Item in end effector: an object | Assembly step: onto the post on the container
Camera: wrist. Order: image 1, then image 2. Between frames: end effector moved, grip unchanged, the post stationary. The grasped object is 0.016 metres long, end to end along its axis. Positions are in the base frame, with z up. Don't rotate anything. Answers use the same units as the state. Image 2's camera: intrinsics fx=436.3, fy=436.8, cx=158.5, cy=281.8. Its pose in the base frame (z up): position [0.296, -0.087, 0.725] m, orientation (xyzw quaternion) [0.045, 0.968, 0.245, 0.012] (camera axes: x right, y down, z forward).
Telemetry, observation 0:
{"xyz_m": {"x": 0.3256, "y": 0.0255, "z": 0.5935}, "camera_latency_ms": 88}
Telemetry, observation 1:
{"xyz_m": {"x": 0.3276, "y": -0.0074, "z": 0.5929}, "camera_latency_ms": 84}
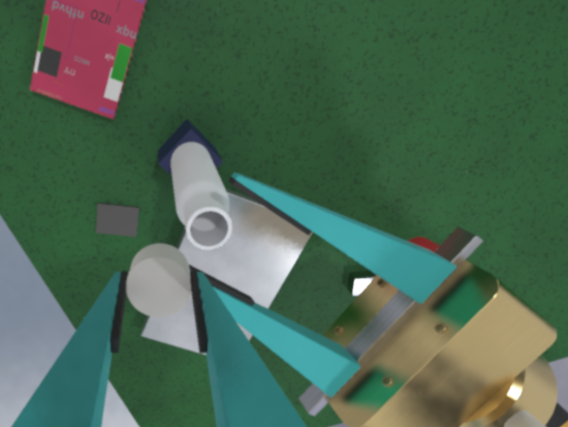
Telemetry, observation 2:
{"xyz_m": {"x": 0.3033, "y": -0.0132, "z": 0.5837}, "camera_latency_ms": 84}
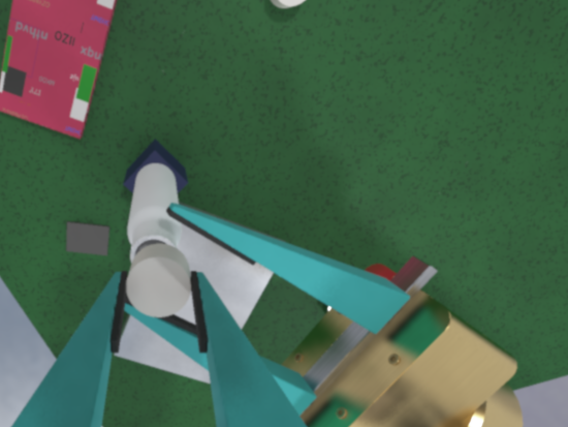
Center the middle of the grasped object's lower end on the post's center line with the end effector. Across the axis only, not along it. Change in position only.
{"x": 0.0026, "y": 0.0006, "z": 0.0000}
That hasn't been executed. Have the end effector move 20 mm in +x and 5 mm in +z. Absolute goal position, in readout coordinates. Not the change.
{"x": 0.3233, "y": -0.0132, "z": 0.5887}
